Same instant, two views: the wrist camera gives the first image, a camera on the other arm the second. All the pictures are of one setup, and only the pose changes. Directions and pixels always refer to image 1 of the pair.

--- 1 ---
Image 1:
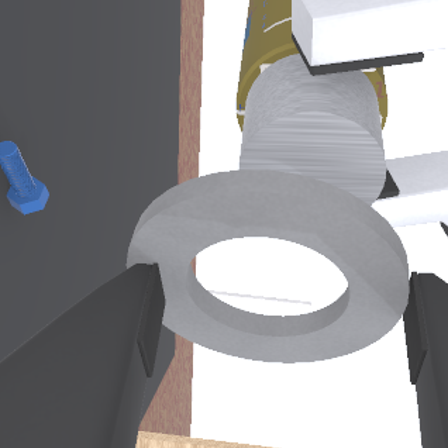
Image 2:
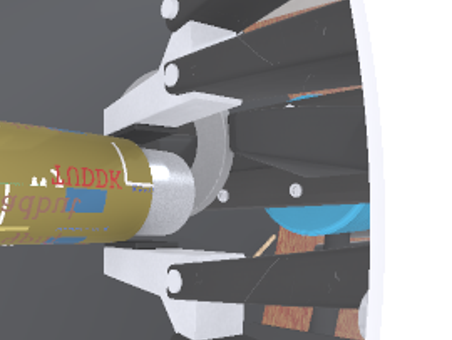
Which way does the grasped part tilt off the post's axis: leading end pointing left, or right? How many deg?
Right, 4°
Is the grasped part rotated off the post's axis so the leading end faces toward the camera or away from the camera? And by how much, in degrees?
Toward, 4°
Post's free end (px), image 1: [312, 175]

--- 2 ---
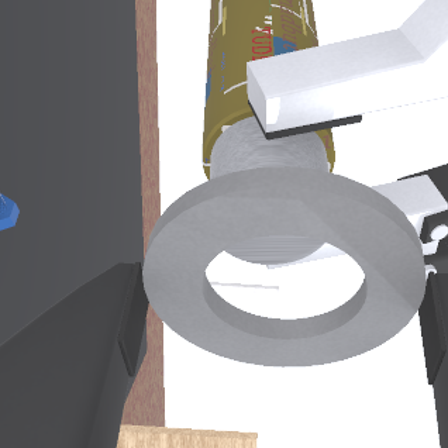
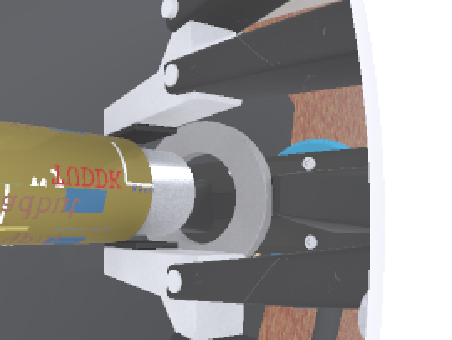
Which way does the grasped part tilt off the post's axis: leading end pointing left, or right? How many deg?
Right, 4°
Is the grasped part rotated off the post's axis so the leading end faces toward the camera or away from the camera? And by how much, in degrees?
0°
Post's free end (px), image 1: [271, 222]

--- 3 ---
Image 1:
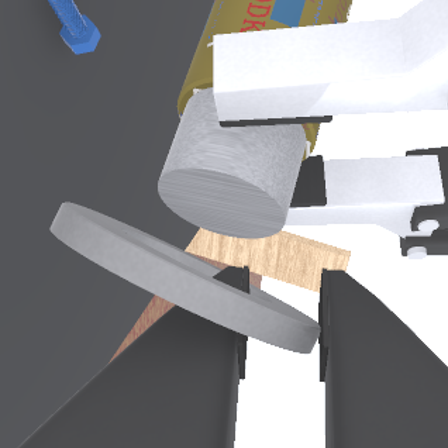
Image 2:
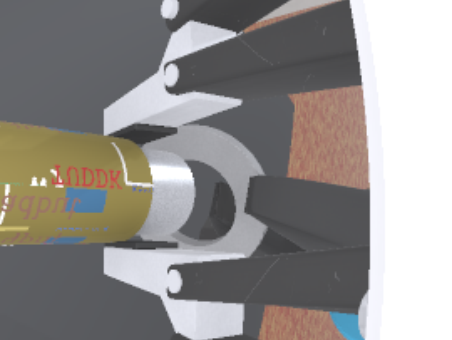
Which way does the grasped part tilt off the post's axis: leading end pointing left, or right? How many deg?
Right, 9°
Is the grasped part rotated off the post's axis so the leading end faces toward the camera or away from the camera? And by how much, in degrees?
Toward, 25°
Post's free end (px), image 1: [221, 206]

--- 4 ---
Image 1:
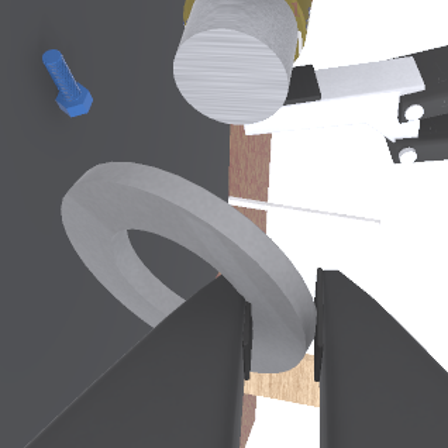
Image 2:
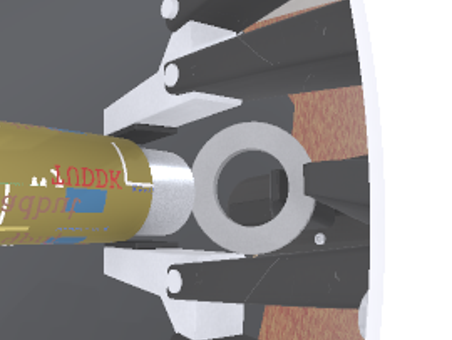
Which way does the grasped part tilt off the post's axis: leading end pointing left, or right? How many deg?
Right, 20°
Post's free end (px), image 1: [230, 80]

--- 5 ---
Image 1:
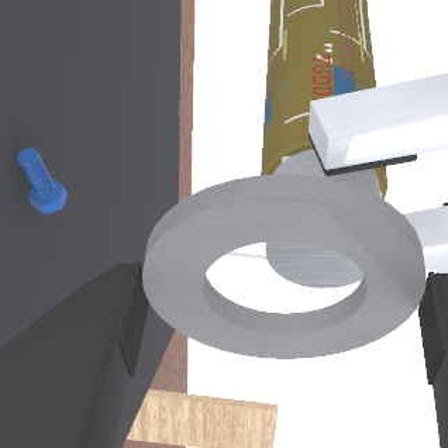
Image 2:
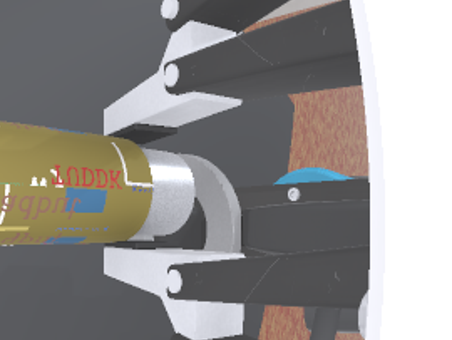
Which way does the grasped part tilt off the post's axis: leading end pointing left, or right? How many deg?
0°
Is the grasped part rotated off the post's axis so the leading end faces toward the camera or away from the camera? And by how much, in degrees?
Toward, 2°
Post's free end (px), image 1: [325, 252]

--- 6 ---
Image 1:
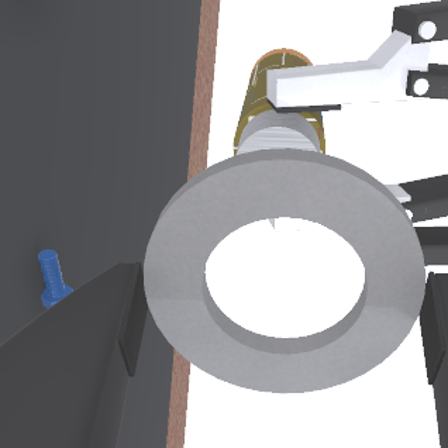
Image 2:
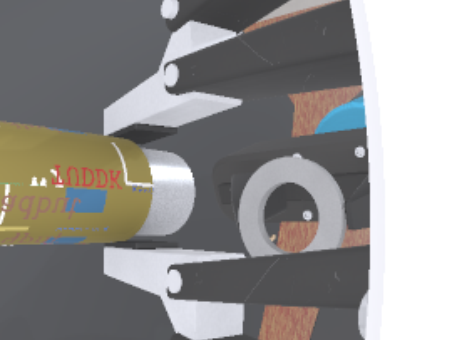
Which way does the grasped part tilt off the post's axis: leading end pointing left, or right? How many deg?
0°
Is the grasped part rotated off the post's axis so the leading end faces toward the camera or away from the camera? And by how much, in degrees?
Toward, 4°
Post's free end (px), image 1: [277, 170]
